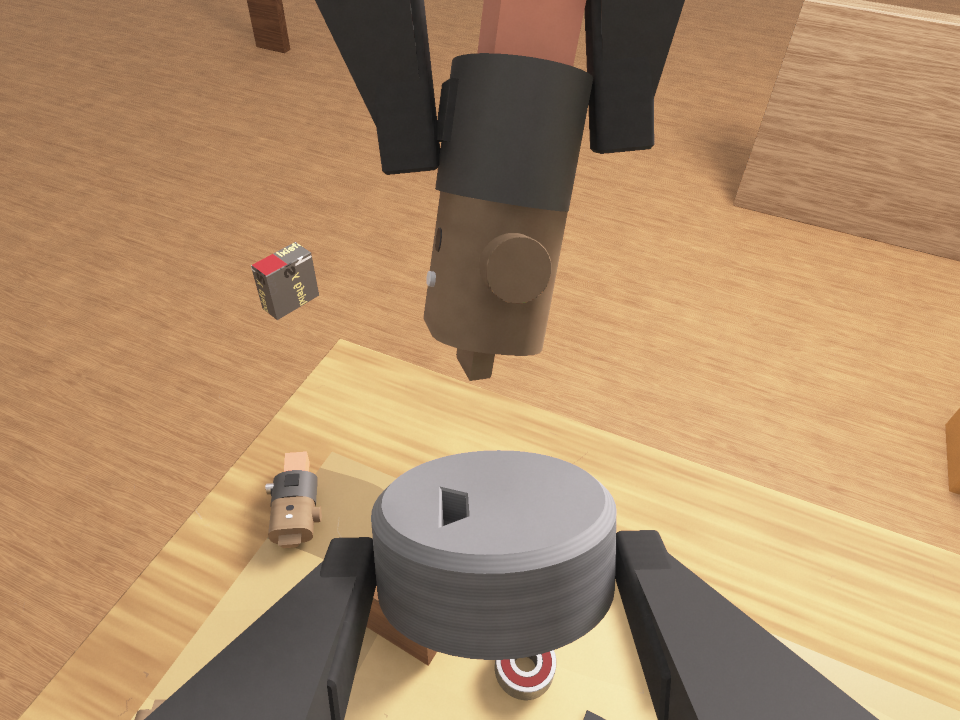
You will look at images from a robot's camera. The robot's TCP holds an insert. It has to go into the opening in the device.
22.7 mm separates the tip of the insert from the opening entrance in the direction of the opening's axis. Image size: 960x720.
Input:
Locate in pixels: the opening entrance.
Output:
[453, 505]
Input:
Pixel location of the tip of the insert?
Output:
[474, 369]
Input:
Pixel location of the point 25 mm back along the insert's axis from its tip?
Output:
[500, 204]
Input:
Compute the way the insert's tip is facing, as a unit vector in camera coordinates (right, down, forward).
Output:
[-0.15, 0.95, 0.27]
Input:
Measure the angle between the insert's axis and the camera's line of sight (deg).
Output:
74
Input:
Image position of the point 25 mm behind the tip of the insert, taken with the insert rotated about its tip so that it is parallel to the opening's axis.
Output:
[467, 202]
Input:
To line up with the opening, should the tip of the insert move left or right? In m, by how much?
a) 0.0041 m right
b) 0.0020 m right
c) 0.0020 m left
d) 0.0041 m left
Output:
d
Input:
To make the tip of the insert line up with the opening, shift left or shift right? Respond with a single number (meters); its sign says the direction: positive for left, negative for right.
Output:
0.0041
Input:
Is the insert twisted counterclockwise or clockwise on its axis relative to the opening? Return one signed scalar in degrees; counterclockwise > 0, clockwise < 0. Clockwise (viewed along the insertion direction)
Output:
9
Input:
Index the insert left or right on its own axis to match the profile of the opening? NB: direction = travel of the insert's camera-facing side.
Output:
Left
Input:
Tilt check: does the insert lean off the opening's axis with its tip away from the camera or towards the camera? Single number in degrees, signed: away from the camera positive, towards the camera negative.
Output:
1
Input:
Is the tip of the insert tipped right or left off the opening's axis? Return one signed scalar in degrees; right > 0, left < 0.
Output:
-11
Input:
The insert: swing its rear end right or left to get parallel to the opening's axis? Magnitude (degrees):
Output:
11° left
